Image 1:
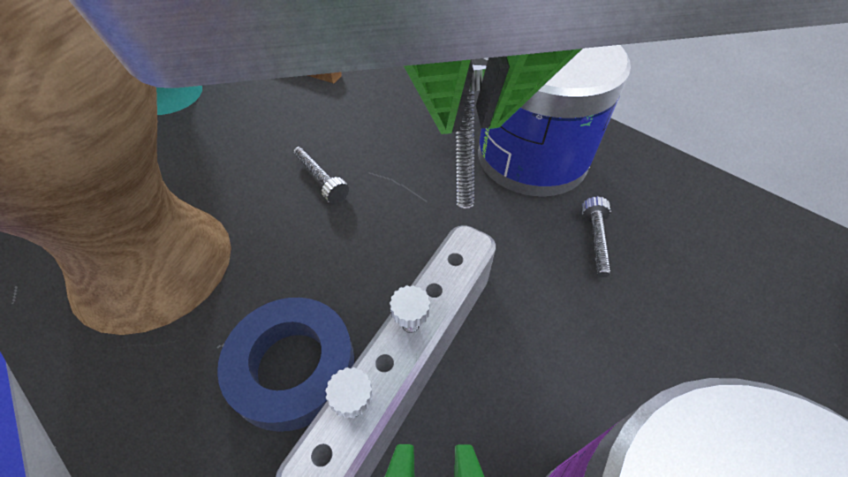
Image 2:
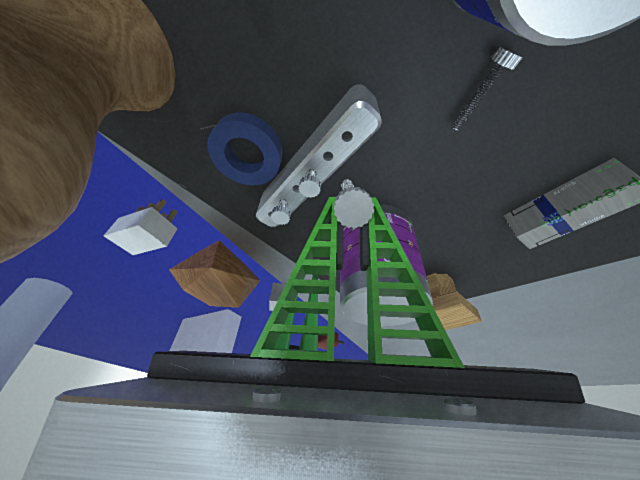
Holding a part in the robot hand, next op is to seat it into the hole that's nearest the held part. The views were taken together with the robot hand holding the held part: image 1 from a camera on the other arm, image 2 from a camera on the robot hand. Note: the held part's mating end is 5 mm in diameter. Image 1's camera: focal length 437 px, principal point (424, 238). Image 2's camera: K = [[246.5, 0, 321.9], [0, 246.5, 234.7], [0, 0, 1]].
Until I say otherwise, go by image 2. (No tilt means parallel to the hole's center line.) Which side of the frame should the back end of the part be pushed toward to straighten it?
Left

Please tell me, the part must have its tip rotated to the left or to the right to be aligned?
To the right.

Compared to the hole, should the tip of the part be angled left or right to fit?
Right.

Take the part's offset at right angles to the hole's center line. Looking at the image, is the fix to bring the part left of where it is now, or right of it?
The fix is to bring it right.

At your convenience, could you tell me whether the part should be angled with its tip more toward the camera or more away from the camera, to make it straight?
Toward

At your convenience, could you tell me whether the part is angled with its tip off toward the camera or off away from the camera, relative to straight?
Away

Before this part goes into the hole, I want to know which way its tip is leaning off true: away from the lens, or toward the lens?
Away from the lens

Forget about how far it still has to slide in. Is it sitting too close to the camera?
No
